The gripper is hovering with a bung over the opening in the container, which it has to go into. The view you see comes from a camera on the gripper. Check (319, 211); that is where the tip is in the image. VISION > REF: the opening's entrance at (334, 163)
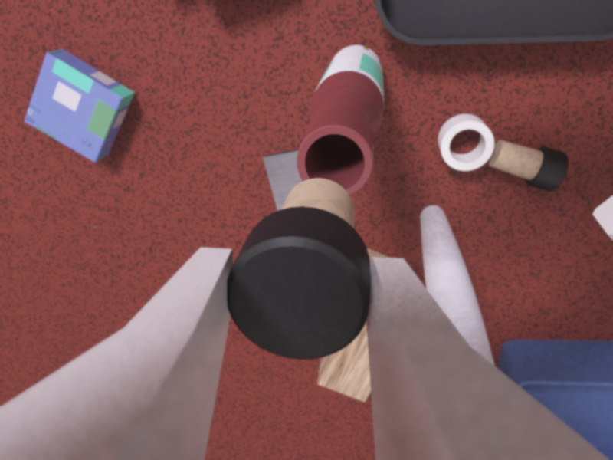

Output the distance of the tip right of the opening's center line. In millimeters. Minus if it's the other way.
-0.8
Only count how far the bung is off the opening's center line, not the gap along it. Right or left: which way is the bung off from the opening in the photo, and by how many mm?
Left, 0.8 mm
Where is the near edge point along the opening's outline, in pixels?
(341, 134)
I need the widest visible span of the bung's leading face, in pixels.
70 px
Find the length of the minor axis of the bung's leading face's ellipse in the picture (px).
63 px
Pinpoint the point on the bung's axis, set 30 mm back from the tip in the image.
(299, 288)
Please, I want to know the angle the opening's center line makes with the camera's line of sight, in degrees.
19°
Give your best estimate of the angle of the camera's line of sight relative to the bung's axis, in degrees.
24°
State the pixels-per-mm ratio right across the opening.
3.8
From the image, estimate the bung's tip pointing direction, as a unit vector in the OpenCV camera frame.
[0.12, -0.43, 0.89]
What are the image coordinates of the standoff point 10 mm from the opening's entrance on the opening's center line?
(331, 176)
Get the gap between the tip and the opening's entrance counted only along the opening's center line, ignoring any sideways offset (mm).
32.9 mm
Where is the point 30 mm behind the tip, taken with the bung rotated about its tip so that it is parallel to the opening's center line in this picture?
(299, 288)
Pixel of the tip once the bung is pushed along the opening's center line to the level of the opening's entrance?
(331, 161)
